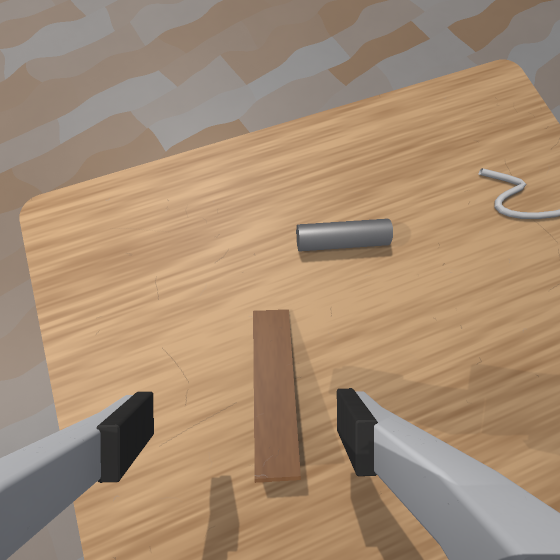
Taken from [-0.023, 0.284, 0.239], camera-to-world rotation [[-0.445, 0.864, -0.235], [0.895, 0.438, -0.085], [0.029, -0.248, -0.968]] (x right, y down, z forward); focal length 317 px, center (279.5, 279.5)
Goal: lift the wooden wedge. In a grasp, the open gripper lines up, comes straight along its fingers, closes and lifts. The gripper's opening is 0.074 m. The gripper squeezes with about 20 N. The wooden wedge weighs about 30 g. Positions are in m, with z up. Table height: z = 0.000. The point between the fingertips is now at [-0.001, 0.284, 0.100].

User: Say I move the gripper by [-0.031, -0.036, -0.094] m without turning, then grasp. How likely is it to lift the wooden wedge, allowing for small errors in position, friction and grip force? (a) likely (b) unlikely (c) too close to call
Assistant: b
